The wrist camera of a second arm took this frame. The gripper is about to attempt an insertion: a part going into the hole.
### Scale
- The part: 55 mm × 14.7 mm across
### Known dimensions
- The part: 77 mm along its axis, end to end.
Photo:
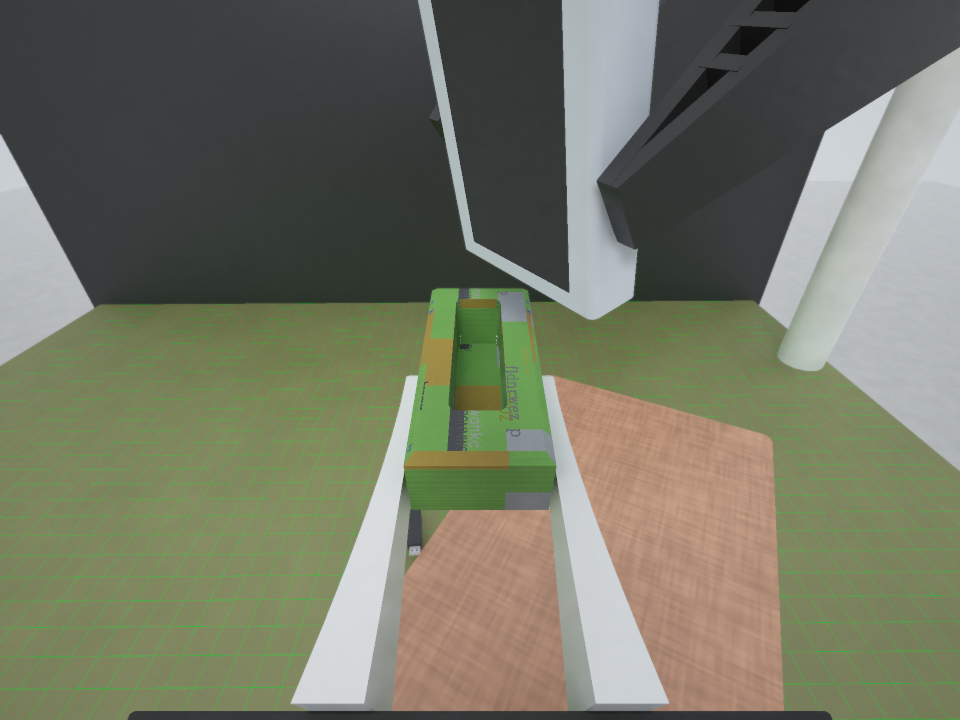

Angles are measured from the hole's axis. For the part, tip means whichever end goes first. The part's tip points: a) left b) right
b

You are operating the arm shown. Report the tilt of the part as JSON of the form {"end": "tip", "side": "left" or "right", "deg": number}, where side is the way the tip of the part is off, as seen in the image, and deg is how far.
{"end": "tip", "side": "right", "deg": 9}

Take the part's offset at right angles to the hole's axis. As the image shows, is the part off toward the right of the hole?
Yes

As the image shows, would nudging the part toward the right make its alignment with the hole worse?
Yes

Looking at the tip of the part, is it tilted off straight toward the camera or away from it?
Away

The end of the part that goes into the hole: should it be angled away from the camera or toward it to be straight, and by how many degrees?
Toward the camera, 3°

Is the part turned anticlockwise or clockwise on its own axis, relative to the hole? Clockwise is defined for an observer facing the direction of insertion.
Anticlockwise

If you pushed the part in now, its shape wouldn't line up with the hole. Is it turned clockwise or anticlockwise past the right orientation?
It's turned anticlockwise past it.
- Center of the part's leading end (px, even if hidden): [538, 269]
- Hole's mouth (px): [478, 345]
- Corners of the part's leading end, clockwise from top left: [466, 249], [500, 232], [633, 296], [592, 321]
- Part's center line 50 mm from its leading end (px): [522, 52]
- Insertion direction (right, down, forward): [0.00, 0.77, 0.64]
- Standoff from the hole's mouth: 2.70 cm
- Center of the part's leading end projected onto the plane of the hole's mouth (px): [531, 347]
